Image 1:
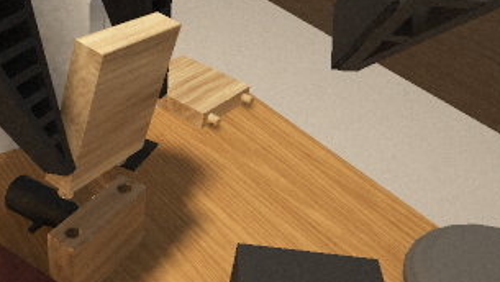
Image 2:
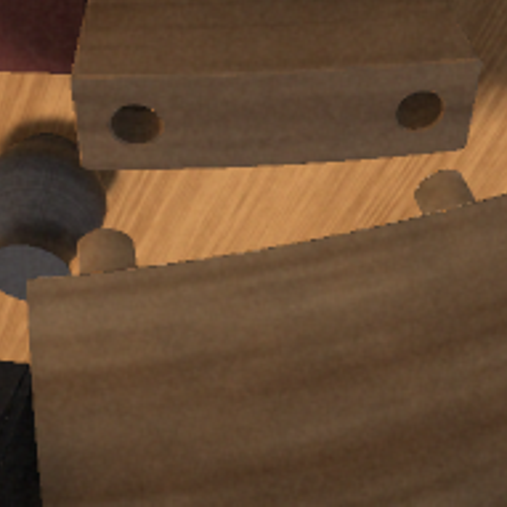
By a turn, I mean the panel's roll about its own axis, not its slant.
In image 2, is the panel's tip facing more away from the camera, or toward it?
Away

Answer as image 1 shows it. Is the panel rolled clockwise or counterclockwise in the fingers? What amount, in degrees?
Clockwise, 1°
